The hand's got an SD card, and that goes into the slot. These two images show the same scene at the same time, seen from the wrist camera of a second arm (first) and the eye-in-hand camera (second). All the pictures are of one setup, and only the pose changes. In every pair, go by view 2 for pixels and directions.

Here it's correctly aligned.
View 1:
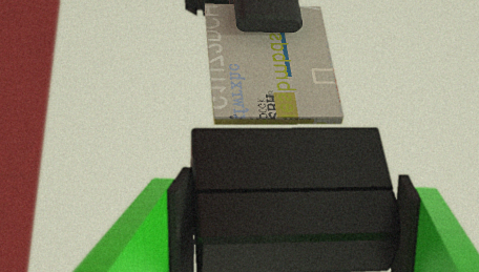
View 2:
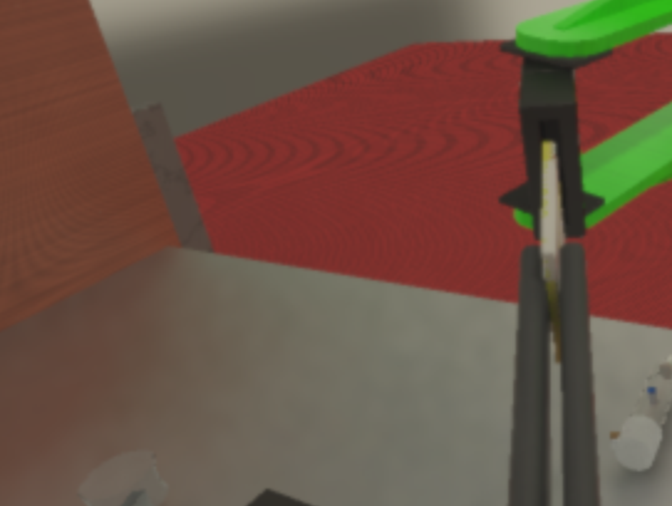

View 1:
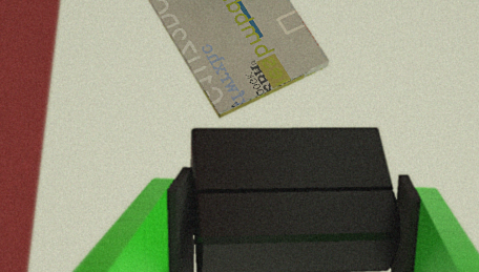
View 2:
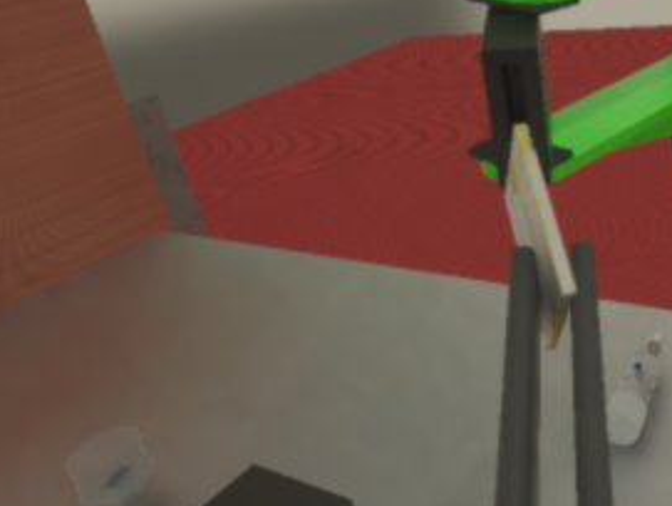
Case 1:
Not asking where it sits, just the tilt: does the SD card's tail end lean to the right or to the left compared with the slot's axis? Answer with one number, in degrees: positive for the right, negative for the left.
16
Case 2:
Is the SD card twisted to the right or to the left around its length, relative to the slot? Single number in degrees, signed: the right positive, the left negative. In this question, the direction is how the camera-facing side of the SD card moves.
9
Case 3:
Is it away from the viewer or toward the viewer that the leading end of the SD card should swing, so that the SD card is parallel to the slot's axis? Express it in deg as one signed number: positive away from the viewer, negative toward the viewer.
24
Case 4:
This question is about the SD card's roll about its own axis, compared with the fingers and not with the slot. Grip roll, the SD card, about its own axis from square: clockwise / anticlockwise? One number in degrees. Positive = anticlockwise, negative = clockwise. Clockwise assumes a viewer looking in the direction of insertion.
-11
